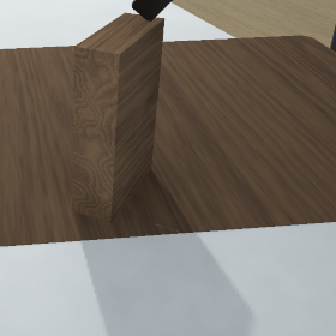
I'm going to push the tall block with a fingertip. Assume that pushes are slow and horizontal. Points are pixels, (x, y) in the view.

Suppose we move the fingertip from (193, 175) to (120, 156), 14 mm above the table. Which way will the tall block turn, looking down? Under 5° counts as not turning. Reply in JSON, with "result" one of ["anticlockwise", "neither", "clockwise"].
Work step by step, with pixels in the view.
In the view, it goes mostly left.
The center of mass is at (118, 115). Projected to the push's height, it's at (115, 166).
The push's line passes above the center of mass.
Pushing left, above the center of mass, turns it counterclockwise.
Answer: {"result": "anticlockwise"}
